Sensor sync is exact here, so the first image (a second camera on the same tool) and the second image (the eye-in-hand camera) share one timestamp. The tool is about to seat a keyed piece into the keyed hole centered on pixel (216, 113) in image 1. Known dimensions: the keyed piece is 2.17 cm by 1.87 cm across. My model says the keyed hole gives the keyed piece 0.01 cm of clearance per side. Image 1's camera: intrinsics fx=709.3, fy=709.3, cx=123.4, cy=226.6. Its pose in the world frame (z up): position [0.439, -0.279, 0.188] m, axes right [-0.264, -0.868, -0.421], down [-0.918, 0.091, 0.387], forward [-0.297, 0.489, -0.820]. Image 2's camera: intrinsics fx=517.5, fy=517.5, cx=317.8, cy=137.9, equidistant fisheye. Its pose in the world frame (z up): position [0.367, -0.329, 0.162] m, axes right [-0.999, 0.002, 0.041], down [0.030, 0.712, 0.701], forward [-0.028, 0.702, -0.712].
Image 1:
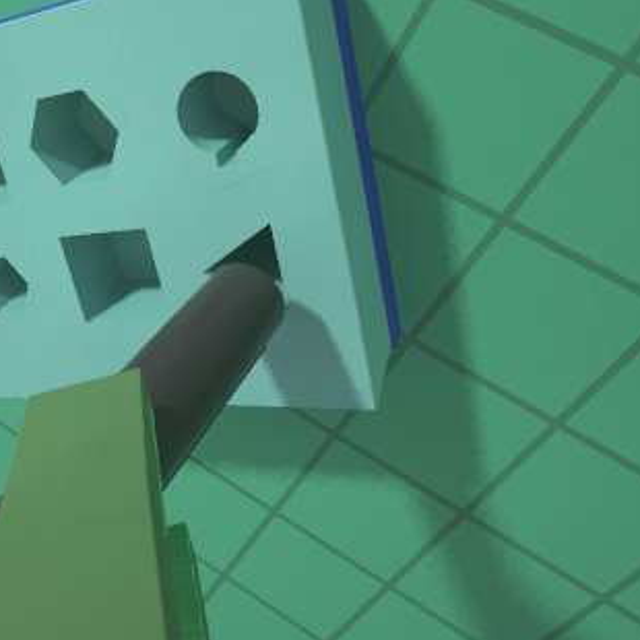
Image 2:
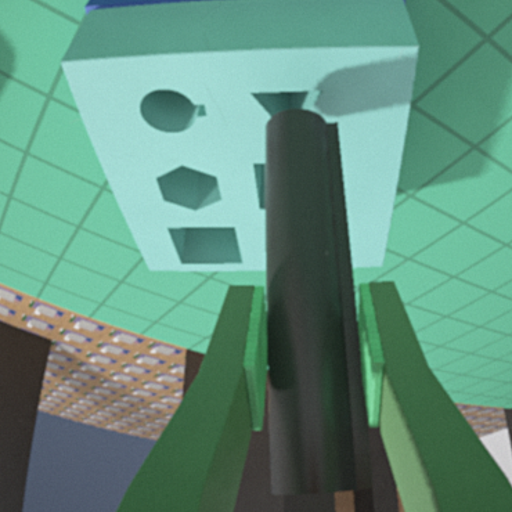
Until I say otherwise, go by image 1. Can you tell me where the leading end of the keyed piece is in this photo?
(245, 300)
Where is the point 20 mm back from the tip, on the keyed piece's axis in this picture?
(205, 347)
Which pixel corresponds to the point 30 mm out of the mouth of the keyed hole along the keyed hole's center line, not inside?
(166, 154)
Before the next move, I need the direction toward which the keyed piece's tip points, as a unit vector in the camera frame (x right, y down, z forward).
[0.54, -0.41, 0.74]
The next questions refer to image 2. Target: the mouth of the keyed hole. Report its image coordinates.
(168, 111)
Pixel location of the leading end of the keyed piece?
(296, 128)
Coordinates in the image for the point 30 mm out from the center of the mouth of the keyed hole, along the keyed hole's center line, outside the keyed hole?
(150, 183)
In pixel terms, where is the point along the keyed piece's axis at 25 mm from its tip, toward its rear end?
(299, 201)
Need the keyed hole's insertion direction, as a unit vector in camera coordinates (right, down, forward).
[-0.04, -0.70, 0.71]
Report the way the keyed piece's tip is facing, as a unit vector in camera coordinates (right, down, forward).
[-0.06, -0.79, 0.60]
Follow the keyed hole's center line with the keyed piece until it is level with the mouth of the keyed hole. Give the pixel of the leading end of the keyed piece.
(296, 105)
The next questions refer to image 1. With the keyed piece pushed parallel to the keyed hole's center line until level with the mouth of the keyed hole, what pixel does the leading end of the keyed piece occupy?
(258, 279)
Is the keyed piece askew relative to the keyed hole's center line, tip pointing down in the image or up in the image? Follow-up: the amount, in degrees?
3° up
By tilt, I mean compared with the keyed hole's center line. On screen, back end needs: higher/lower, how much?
Higher, 3°
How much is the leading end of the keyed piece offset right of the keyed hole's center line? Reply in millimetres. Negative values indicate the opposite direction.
12.6
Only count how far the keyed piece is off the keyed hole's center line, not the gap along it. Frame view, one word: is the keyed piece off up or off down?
down
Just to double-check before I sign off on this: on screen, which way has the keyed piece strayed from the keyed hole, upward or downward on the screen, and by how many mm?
Downward, 39.1 mm
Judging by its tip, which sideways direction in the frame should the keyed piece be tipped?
Left
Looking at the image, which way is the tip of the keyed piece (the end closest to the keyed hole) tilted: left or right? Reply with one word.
right
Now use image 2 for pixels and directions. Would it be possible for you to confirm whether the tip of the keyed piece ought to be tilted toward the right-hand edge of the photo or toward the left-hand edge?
It ought to be tilted toward the right-hand edge.
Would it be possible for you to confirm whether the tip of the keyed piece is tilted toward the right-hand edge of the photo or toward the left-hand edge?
It is tilted toward the left-hand edge.
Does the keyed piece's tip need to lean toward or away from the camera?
It needs to lean away from the camera.
